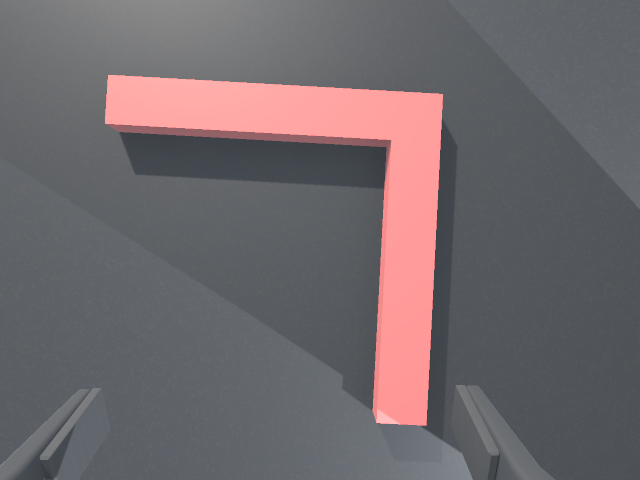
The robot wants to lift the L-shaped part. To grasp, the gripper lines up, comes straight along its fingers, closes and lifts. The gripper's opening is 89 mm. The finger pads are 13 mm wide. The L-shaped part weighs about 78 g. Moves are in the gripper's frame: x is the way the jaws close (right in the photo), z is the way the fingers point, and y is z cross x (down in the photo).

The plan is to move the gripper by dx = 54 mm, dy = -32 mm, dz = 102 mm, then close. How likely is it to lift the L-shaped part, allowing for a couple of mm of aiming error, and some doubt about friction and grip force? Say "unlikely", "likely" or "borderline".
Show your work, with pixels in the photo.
Open fingertips: (315, 196) and (505, 195)
Their height above the table: 9 mm
Way in: clear.
The fingers overlap it by 7 mm from their tips.
Width at the pads: 23 mm
Once gripped, the pads press on it head-on.
Weight: about 78 g
Center of mass: (334, 189)
The pads can hold that.
Answer: likely
